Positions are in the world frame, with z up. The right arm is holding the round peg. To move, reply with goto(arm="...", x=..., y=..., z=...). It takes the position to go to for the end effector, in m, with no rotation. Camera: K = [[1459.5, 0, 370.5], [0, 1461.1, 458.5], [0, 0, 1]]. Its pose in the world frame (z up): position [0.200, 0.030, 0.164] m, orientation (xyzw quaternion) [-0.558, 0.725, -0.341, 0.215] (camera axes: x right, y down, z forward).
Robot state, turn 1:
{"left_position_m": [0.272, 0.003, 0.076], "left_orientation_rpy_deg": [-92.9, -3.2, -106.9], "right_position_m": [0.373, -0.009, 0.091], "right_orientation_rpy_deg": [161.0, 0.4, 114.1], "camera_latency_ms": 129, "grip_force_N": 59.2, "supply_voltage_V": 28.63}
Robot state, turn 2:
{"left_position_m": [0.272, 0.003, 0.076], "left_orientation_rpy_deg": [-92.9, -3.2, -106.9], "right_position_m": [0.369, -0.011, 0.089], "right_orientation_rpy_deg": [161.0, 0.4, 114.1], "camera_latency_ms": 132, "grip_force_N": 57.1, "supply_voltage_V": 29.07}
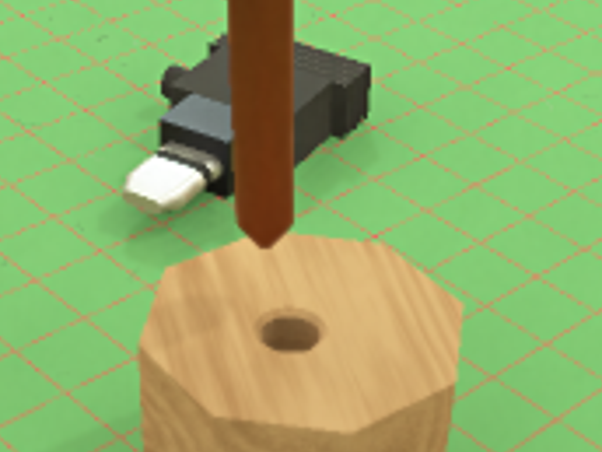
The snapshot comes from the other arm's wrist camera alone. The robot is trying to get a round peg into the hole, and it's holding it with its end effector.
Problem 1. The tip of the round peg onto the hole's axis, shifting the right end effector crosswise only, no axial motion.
goto(arm="right", x=0.359, y=-0.013, z=0.089)
